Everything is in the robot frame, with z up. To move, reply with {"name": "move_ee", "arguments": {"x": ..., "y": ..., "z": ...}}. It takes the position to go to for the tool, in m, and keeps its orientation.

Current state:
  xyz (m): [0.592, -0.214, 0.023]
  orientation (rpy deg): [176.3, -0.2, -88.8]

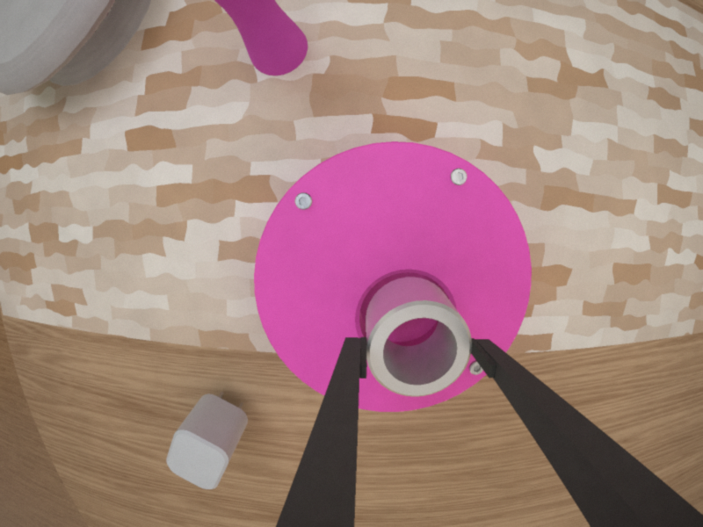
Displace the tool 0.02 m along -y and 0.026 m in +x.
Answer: {"name": "move_ee", "arguments": {"x": 0.618, "y": -0.234, "z": 0.023}}
